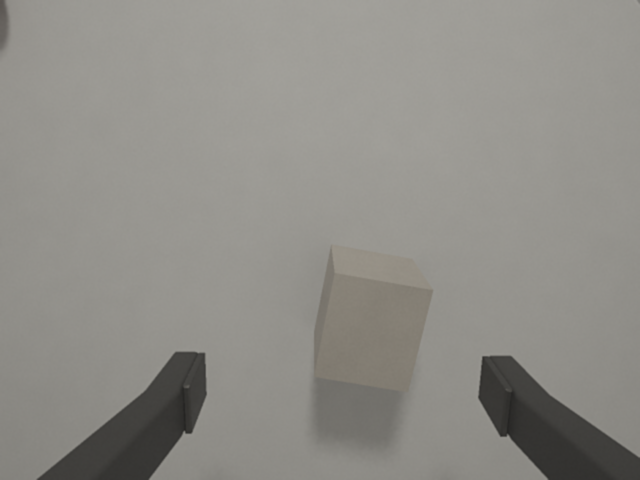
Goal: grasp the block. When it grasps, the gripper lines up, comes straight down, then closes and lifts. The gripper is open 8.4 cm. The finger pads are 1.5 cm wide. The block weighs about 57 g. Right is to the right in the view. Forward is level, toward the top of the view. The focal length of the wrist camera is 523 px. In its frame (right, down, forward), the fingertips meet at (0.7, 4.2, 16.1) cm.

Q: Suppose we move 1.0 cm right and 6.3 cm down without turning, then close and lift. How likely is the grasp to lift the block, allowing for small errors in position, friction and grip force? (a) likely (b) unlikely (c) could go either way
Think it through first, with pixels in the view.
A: Open fingertips: (259, 302) and (457, 304)
Their height above the table: 1.2 cm
Way in: clear.
The fingers overlap it by 3.0 cm from their tips.
Width at the pads: 3.8 cm
Once gripped, the pads press on it about 5° from head-on.
Weight: about 57 g
Center of mass: (366, 313), 0.1 cm horizontally from the middle of where it's gripped
The pads can hold that.
Answer: a
